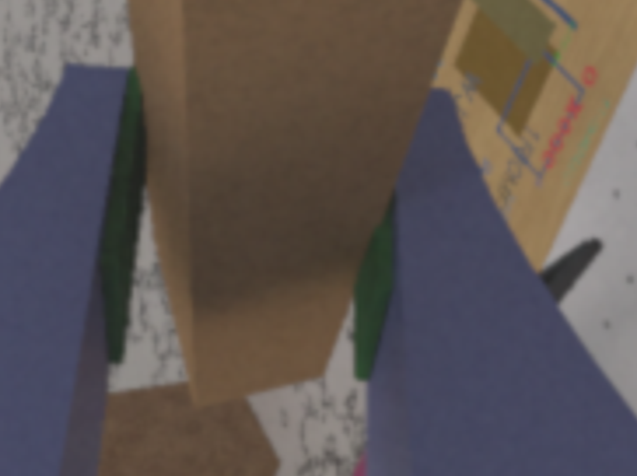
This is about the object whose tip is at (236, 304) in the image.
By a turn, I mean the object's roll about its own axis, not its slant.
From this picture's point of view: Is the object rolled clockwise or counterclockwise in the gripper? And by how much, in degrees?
18 deg counterclockwise
